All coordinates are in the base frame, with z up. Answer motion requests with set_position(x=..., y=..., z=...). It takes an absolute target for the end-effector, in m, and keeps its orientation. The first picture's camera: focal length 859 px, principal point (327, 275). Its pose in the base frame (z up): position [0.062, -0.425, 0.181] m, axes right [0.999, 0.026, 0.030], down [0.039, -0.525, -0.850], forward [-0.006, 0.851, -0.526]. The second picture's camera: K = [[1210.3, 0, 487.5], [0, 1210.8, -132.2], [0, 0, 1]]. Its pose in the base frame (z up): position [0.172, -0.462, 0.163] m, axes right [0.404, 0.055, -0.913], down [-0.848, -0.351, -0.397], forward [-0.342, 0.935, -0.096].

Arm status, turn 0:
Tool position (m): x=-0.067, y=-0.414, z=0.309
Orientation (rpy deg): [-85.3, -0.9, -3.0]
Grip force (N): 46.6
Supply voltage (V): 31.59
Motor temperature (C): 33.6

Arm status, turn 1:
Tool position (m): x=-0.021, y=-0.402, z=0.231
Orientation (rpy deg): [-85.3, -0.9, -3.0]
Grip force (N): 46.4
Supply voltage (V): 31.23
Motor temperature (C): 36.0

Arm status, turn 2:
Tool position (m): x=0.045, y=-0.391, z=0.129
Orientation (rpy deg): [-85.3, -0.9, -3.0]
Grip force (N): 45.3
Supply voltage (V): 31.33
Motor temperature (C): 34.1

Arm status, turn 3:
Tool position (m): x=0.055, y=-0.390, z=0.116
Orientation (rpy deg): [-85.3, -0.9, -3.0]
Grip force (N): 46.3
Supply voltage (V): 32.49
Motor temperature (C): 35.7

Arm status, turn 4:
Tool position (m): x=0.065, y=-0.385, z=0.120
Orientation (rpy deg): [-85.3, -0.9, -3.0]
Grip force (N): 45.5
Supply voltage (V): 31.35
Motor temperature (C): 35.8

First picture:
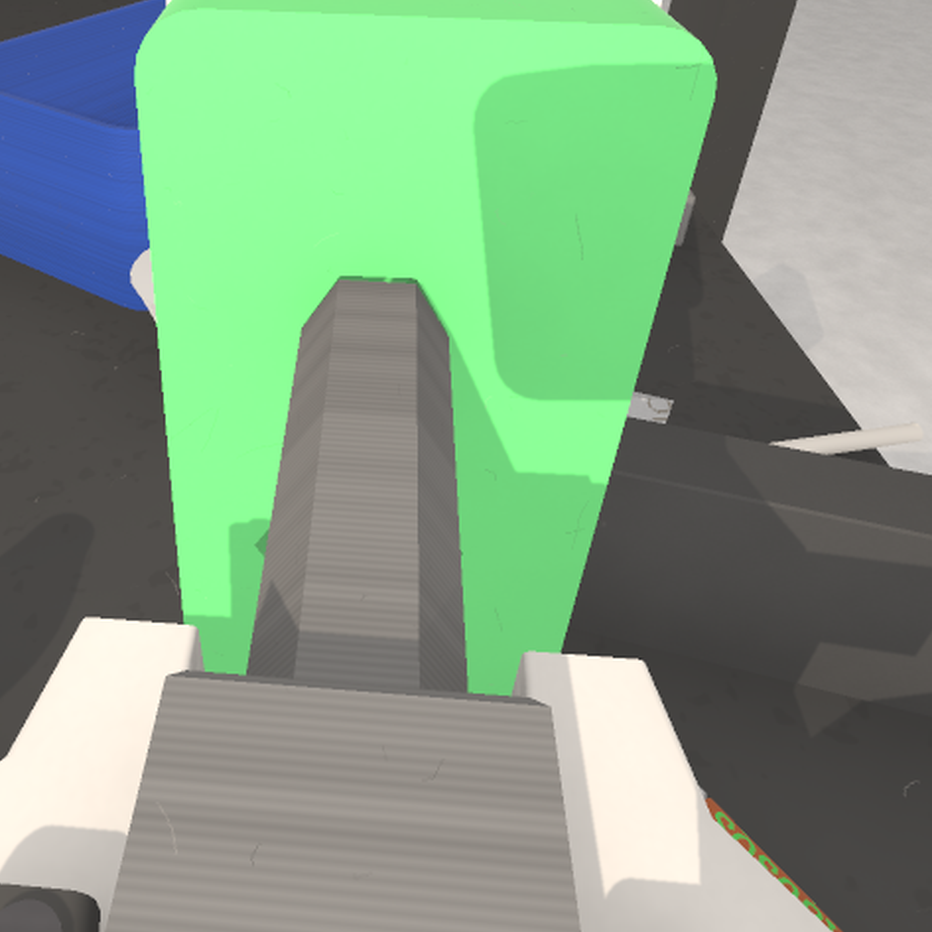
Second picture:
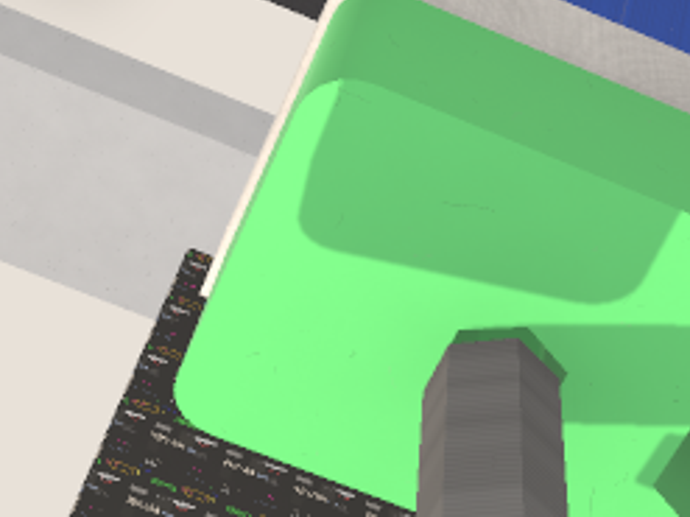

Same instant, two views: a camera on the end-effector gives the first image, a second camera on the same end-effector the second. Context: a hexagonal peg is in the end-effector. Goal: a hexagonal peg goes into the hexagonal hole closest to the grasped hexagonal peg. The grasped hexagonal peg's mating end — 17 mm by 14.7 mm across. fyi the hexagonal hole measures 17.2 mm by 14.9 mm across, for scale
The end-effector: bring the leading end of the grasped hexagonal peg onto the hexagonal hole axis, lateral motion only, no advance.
set_position(x=0.065, y=-0.385, z=0.119)
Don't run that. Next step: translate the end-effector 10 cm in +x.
set_position(x=0.165, y=-0.385, z=0.120)
